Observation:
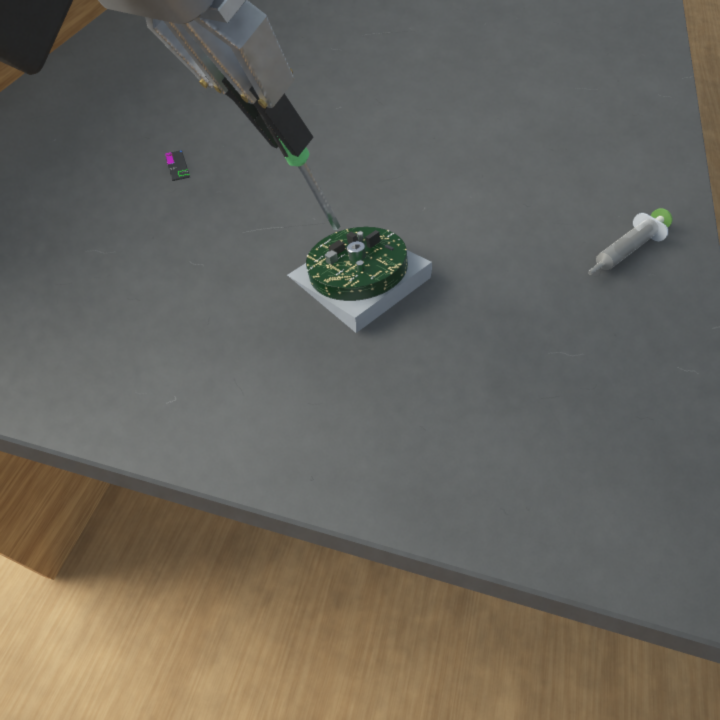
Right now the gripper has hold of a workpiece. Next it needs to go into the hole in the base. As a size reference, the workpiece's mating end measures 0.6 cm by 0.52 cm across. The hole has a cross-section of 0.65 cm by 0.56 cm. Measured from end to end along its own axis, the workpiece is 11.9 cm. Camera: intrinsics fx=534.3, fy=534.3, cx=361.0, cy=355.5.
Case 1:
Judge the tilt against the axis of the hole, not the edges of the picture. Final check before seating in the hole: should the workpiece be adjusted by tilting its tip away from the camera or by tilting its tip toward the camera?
It should be adjusted by tilting its tip 10° toward the camera.

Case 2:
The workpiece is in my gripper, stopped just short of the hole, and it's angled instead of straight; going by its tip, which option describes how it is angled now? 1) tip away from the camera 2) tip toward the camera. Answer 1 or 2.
1

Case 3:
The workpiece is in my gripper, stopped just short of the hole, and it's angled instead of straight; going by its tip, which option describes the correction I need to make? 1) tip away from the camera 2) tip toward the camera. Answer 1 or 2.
2

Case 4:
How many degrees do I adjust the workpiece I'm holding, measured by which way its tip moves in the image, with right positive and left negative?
-14°

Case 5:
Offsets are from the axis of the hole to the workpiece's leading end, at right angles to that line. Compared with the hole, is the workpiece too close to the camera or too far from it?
Too far

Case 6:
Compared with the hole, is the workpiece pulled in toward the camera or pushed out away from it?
Pushed out

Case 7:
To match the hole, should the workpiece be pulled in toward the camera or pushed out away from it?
Pulled in

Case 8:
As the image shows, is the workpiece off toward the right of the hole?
No

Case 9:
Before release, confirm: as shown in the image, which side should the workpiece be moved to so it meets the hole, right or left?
Right
